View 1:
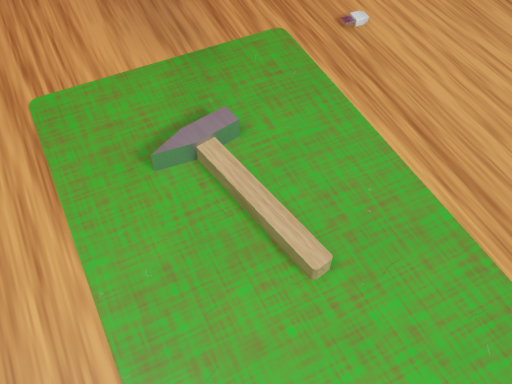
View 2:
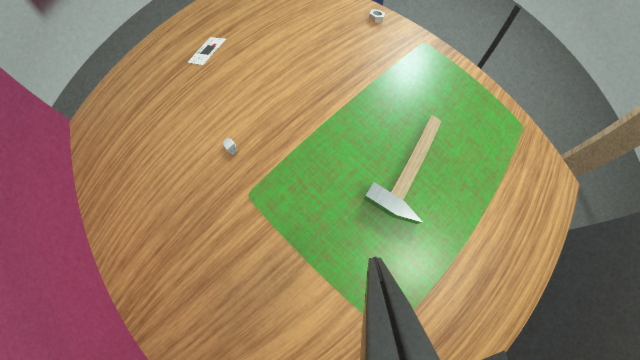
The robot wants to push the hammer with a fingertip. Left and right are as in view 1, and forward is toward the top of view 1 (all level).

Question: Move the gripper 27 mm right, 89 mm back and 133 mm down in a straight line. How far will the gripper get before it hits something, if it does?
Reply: About 140 mm
